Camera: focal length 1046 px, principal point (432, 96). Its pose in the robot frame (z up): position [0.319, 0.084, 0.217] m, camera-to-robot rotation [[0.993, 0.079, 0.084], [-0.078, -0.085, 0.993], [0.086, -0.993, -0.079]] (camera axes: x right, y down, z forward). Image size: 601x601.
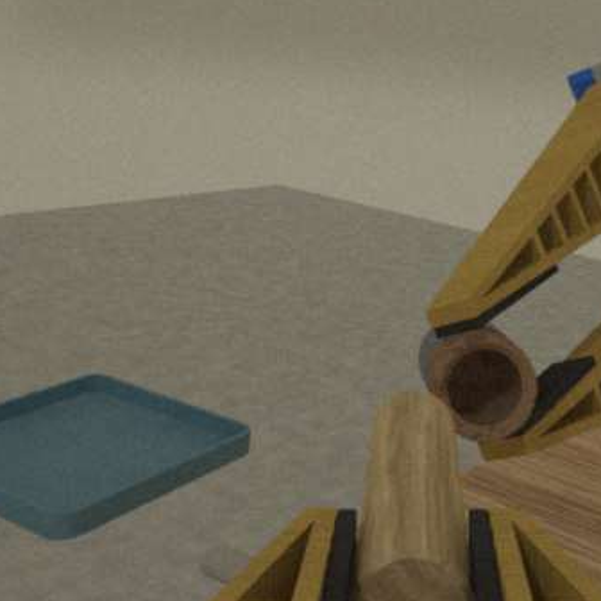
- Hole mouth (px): (485, 388)
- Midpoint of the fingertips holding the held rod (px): (412, 554)
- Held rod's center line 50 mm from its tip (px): (412, 561)
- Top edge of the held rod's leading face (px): (413, 393)
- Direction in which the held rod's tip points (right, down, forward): [-0.02, -0.01, 1.00]
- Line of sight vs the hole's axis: 14°
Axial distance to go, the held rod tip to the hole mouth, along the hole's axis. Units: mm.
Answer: Unclear when looking along the axis: roughly 19 to 42 mm. A look from the side would settle it.
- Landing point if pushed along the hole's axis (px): (402, 397)
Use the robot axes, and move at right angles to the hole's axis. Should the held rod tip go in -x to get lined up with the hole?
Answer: No
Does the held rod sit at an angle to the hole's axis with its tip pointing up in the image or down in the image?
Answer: Up
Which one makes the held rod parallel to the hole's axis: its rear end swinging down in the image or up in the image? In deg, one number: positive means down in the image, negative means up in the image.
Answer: -5
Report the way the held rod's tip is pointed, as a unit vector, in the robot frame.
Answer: [0.07, 0.99, -0.07]
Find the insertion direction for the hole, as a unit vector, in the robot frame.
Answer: [-0.01, 0.99, -0.16]
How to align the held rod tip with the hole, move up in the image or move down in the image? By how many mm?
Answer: Up, 1.3 mm
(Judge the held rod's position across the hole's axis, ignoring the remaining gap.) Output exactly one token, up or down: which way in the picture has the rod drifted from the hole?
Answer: down
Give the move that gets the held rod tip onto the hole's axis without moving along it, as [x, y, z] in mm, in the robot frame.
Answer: [16.4, 0.5, 2.4]
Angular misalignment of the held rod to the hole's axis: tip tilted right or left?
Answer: Right
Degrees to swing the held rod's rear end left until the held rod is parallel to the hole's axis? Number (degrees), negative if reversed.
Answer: -5
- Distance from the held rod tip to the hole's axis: 16.5 mm
